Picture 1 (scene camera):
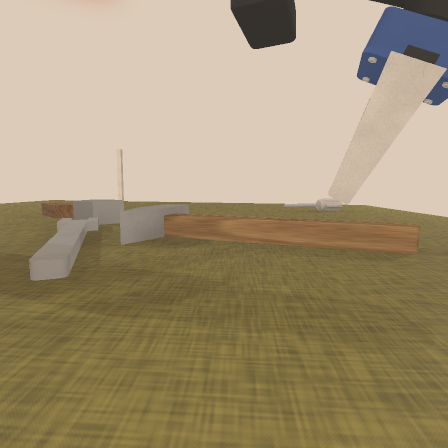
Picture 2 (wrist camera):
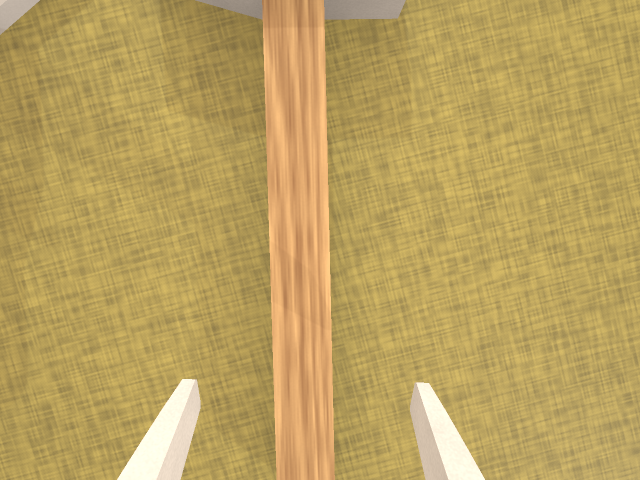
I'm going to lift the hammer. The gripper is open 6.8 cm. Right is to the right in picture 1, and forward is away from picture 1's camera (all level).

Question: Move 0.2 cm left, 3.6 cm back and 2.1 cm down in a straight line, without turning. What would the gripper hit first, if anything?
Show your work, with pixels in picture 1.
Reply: Path of the gripper's tip: (336, 198) to (353, 234)
Height above the table: 3.5 cm to 1.4 cm
After 3.1 cm, a finger hits the hammer at (352, 221).
Answer: The hammer
